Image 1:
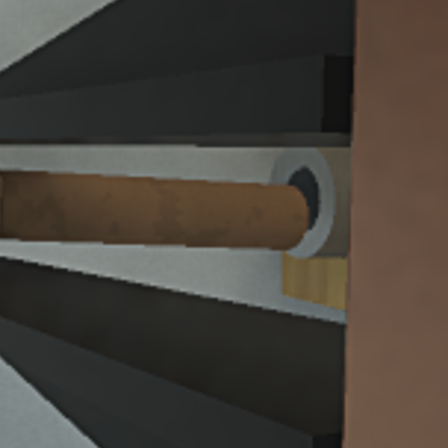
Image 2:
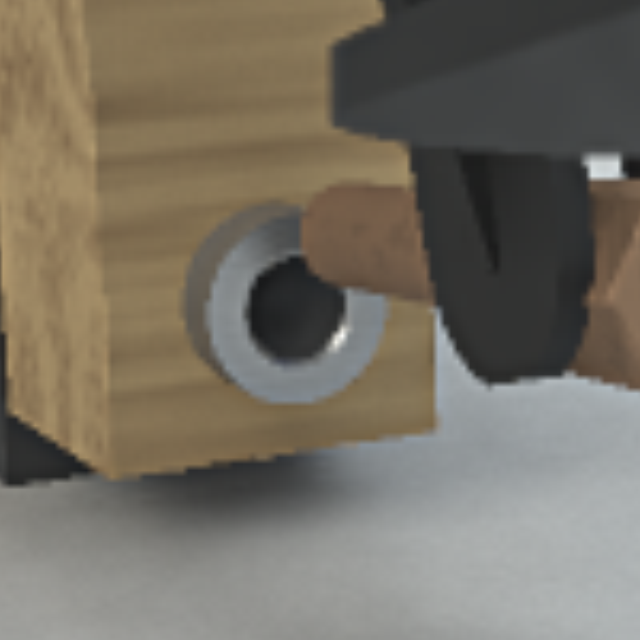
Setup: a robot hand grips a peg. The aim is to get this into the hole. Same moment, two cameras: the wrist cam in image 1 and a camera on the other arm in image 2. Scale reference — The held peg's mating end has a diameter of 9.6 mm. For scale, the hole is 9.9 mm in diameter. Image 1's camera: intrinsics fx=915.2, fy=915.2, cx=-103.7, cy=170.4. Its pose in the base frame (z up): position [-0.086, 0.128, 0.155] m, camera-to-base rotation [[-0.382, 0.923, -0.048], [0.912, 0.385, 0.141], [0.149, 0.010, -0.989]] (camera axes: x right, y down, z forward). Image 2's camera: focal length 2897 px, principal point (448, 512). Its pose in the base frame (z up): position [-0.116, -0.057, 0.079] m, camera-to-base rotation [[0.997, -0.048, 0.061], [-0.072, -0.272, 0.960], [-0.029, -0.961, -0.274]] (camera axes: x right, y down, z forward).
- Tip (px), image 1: (286, 217)
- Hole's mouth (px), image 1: (299, 200)
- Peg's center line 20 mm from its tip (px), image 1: (163, 212)
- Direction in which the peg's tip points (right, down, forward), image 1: [0.97, 0.05, 0.24]
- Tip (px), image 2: (349, 234)
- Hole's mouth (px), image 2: (299, 309)
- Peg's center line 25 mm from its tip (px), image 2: (460, 252)
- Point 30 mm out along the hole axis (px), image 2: (438, 372)
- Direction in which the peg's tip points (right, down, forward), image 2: [-0.40, -0.15, 0.91]
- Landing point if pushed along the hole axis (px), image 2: (318, 223)
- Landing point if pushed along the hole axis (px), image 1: (329, 218)

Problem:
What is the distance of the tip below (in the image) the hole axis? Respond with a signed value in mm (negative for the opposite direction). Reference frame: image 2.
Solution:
-8.1

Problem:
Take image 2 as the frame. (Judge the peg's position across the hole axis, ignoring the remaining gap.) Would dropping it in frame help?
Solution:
Yes

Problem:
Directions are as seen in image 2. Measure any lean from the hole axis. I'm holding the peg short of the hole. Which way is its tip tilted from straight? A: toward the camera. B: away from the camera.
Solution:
B

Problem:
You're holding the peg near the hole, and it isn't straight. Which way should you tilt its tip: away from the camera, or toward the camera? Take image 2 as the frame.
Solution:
toward

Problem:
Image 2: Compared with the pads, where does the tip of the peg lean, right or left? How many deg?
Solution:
Right, 2°

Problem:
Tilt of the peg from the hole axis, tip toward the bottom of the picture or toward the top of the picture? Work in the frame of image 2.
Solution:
Down

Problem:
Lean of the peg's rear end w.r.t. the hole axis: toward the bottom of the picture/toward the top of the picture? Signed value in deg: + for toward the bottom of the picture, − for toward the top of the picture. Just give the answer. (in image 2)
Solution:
-4

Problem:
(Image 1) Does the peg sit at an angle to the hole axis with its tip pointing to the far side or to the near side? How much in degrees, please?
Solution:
Far side, 6°

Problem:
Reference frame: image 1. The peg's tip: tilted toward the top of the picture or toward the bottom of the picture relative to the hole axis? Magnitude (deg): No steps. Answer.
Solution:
Down, 2°

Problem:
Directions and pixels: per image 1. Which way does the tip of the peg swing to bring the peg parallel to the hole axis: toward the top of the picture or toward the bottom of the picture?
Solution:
Up

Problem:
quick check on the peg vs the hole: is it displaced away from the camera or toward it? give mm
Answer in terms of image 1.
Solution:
toward the camera, 7.8 mm

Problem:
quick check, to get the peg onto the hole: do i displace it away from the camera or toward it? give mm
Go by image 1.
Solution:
away from the camera, 7.8 mm
